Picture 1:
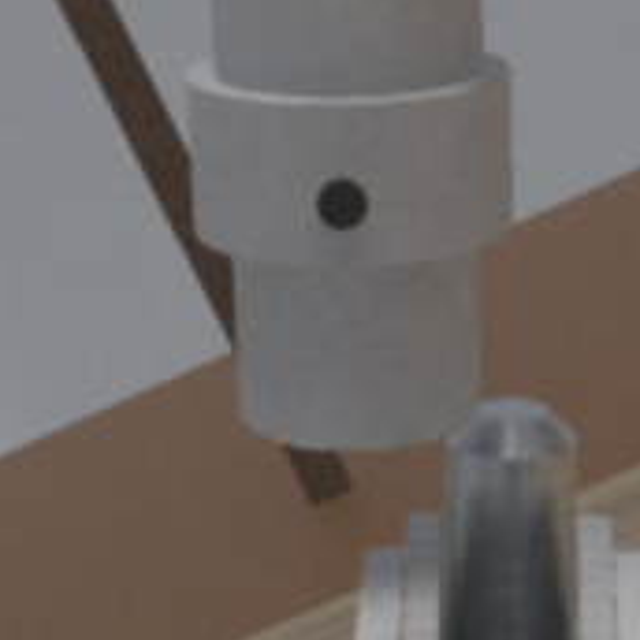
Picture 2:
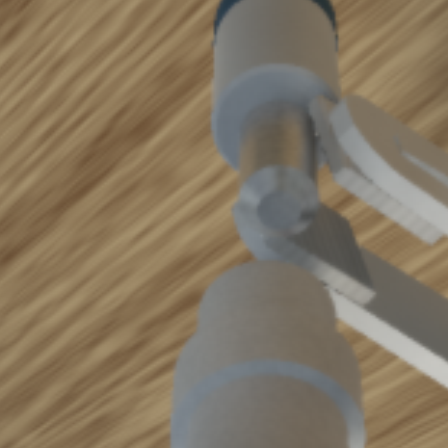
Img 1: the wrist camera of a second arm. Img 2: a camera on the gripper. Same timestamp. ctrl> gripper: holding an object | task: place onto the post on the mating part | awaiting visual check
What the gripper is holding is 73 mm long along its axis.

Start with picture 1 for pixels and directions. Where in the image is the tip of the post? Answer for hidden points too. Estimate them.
(511, 409)
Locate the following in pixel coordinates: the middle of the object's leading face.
(360, 410)
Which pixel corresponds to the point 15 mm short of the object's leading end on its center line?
(353, 180)
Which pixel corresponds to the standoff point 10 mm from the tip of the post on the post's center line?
(513, 264)
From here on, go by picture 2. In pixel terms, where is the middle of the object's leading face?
(266, 317)
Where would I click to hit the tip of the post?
(279, 211)
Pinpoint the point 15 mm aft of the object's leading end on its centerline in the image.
(267, 398)
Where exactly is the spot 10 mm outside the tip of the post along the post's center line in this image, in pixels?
(280, 258)
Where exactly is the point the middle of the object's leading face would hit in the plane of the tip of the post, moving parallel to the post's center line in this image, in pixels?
(266, 306)
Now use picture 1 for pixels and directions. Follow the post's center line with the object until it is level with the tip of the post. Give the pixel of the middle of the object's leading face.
(361, 443)
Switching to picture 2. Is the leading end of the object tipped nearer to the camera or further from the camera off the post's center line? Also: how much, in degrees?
nearer, 2°
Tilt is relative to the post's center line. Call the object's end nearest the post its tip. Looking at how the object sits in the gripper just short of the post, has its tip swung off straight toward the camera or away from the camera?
Its tip has swung 2° toward the camera.
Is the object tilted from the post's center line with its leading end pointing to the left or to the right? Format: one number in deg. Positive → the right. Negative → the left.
0
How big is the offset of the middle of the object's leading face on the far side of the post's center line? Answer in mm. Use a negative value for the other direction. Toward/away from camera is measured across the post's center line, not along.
11.9
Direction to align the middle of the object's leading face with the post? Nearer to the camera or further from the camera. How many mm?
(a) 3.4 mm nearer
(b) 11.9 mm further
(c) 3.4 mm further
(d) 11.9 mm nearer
d
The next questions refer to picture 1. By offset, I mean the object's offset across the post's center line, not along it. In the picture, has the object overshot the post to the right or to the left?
It has overshot to the left.
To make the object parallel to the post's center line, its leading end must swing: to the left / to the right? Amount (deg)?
left, 1°
